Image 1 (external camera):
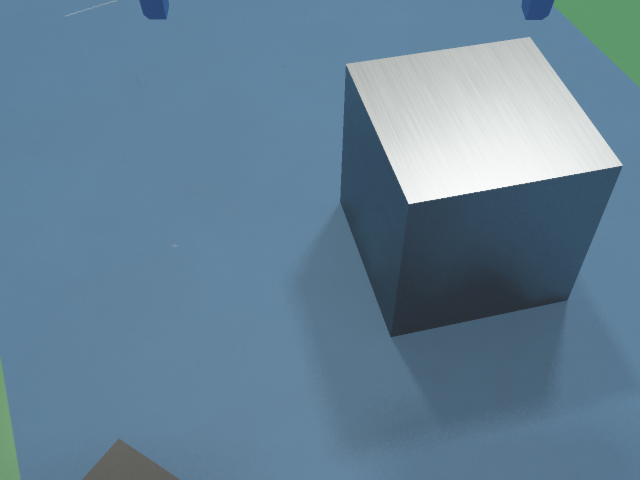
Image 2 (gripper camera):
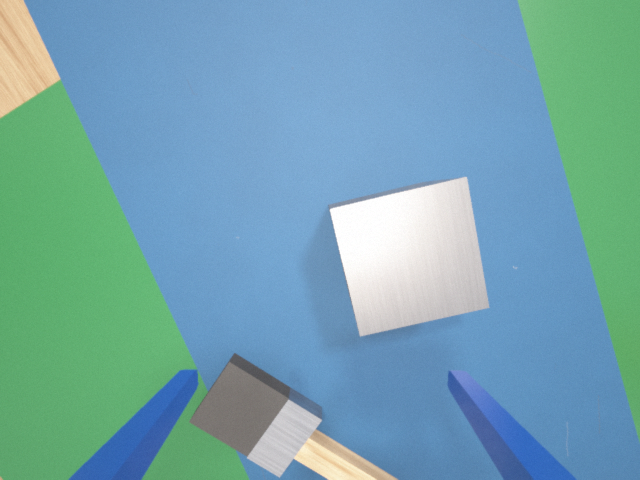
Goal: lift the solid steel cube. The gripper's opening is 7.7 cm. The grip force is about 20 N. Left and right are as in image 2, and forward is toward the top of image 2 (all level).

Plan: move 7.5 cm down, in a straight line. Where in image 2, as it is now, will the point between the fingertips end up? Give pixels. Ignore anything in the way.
[322, 298]

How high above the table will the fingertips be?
3.6 cm

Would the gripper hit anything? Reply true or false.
true
